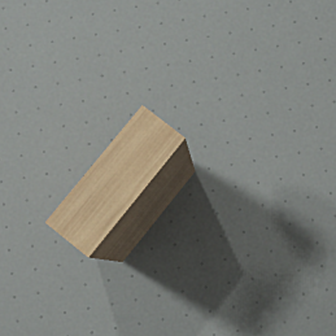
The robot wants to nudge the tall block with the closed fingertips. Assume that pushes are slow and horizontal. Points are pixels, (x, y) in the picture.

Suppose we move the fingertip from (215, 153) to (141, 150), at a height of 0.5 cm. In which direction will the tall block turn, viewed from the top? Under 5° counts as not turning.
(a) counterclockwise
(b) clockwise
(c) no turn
a

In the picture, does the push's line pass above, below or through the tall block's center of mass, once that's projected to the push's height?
Above it

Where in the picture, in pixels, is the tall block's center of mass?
(131, 193)
